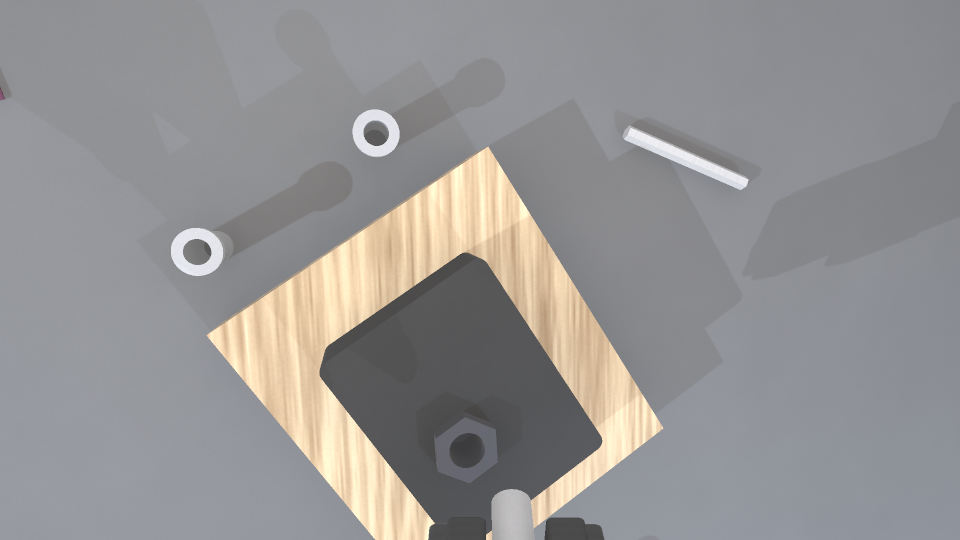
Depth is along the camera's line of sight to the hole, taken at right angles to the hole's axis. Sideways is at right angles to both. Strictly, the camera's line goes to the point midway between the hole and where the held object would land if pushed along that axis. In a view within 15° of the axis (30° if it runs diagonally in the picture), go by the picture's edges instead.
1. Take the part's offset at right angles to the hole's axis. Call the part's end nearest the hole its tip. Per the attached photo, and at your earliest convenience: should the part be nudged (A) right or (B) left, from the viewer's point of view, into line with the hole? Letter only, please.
B
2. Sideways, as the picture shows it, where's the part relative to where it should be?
Too far right
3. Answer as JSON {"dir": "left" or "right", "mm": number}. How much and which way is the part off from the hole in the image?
{"dir": "right", "mm": 4.4}
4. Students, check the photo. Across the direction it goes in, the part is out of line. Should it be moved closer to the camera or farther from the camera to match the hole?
Closer
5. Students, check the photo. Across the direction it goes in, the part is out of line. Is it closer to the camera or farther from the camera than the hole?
Farther
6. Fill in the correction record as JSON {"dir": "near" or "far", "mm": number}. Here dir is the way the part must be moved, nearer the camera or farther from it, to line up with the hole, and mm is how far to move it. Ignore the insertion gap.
{"dir": "near", "mm": 8.3}
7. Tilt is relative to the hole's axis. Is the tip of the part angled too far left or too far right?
Too far right
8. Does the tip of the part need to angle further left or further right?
Further left
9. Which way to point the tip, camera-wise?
Away from the camera.
